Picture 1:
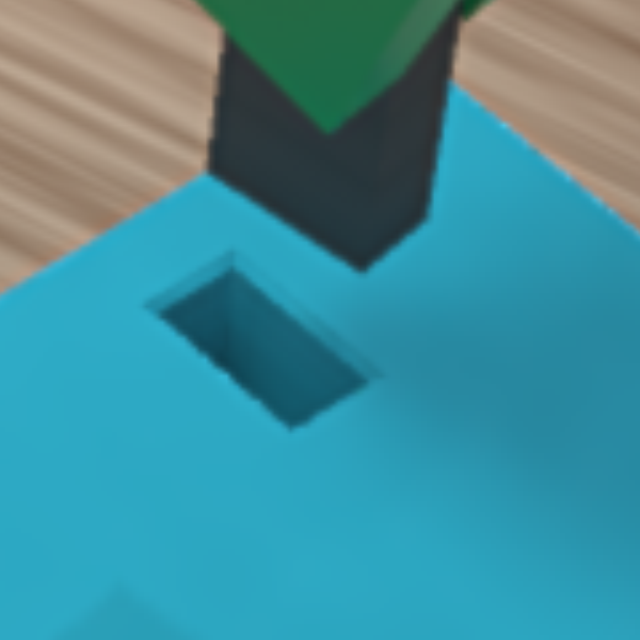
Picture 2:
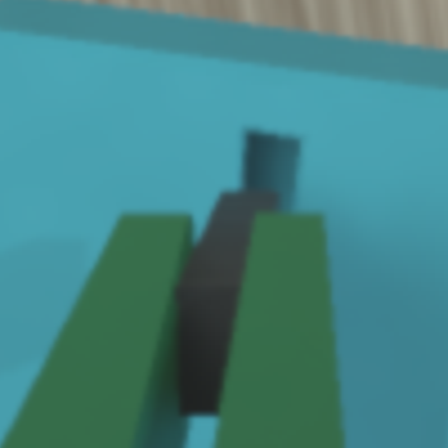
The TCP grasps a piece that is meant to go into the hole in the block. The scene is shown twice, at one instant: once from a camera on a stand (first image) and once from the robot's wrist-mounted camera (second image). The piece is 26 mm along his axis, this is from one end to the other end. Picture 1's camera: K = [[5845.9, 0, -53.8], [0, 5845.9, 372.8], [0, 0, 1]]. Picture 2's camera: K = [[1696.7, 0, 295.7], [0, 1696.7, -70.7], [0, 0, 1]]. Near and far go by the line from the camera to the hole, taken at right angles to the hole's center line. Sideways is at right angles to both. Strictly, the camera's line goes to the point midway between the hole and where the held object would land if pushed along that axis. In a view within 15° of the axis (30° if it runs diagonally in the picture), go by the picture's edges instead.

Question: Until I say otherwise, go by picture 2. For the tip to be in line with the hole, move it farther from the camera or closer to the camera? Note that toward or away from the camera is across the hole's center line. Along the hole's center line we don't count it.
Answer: closer
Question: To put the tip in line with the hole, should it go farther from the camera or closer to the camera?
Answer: closer
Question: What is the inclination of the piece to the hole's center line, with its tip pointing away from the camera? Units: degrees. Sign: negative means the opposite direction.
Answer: 0
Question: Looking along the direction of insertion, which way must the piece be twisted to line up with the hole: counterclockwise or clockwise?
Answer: clockwise
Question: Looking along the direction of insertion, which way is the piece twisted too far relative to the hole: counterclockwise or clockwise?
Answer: counterclockwise
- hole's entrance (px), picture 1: (263, 340)
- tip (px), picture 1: (316, 196)
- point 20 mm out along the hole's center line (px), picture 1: (303, 53)
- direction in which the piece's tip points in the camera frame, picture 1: [-0.05, 0.67, 0.74]
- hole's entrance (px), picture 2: (266, 187)
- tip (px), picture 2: (251, 245)
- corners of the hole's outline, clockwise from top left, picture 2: (244, 132), (300, 140), (287, 242), (232, 234)
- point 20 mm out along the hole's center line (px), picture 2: (241, 252)
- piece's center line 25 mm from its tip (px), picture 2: (212, 349)
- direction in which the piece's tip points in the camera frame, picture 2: [0.09, -0.12, 0.99]
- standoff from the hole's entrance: 11.8 mm
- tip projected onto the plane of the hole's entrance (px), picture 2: (265, 207)
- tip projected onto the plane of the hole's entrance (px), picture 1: (292, 361)
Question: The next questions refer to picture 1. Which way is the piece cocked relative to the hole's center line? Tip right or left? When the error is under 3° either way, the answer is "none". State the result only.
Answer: none
